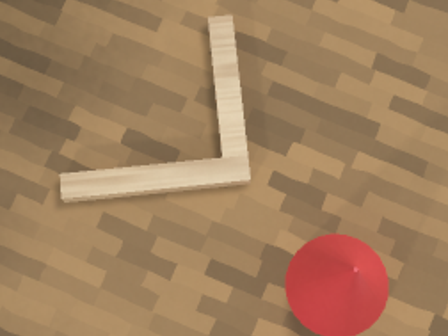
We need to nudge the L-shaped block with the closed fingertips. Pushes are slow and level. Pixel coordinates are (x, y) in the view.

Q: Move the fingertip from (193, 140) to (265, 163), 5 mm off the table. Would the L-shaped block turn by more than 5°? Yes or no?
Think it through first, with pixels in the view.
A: In the view, it goes mostly right.
The center of mass is at (188, 137).
The push's line passes through the center of mass.
Pushing right, through the center of mass, slides it with almost no turn.
Answer: No
